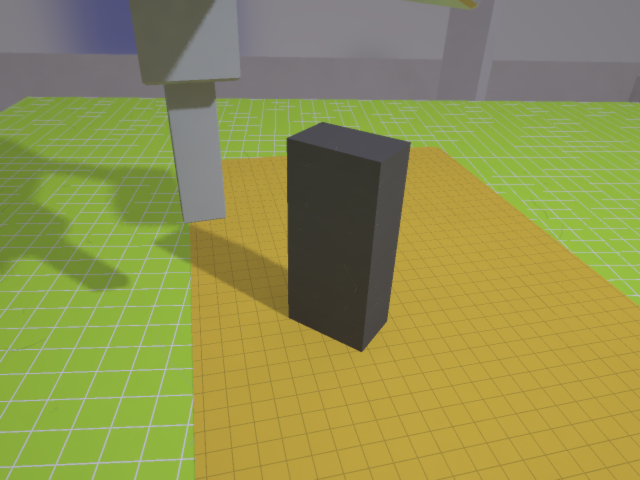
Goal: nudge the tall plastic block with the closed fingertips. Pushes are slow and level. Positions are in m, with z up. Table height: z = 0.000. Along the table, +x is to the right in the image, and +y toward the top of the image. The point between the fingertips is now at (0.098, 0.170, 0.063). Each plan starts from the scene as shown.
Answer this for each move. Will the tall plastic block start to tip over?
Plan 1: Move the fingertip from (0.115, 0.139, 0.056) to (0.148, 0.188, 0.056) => Yes.
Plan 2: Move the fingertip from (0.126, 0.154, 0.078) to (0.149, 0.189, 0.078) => Yes.
